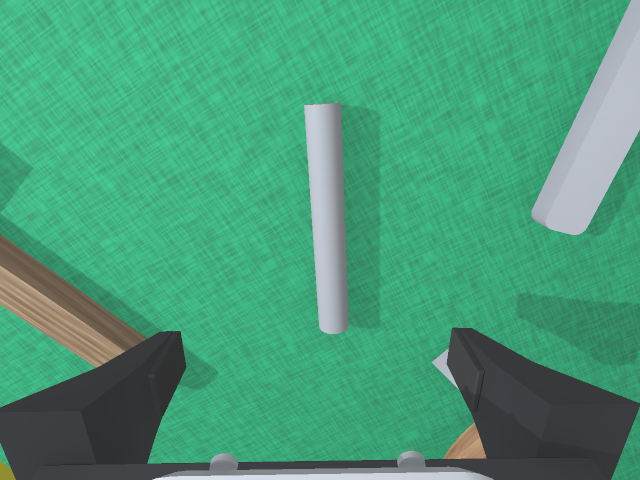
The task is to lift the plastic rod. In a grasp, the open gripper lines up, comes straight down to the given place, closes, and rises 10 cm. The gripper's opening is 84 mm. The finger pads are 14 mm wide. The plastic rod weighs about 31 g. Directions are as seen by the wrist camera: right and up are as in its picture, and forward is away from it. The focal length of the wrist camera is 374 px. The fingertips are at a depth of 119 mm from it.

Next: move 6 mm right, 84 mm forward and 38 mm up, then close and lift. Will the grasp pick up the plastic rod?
No
